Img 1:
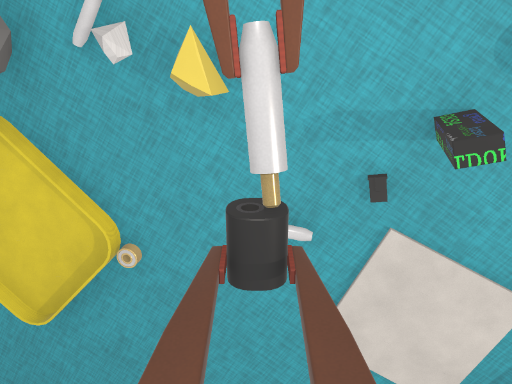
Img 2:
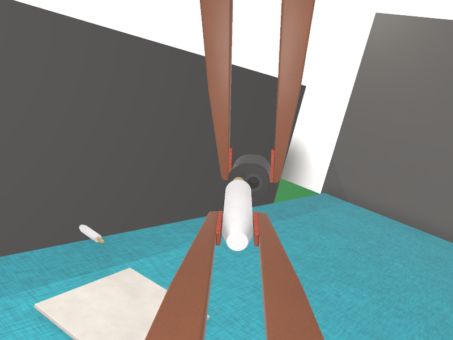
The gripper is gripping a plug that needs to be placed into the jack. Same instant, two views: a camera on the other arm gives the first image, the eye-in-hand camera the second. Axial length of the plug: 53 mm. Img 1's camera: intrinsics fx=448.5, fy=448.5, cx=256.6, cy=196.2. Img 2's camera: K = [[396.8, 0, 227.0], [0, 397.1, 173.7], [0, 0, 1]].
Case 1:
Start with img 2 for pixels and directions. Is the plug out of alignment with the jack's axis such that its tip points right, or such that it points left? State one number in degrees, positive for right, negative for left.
-5

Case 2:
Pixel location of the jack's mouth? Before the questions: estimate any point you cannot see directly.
x=253, y=182

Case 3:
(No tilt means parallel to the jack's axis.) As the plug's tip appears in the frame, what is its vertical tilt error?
Tip tilted up

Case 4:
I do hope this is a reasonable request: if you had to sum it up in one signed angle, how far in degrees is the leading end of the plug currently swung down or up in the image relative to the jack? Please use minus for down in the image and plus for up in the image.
+8°

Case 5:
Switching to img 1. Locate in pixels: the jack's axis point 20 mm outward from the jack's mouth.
x=249, y=143

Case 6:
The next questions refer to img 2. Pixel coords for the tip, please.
x=238, y=182

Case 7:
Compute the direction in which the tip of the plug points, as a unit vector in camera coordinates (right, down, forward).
[0.03, -0.36, 0.93]

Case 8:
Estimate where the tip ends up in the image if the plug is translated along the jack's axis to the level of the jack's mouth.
x=238, y=181

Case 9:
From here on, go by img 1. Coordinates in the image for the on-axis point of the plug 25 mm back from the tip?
x=264, y=123

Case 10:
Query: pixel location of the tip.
x=272, y=206

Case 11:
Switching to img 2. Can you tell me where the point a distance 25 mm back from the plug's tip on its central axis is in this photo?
x=238, y=205

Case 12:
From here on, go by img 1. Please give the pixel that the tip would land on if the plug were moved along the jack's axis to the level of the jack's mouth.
x=272, y=207

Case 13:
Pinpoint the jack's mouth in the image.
x=250, y=207

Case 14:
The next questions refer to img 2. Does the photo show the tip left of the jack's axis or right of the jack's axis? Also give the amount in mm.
7 mm left
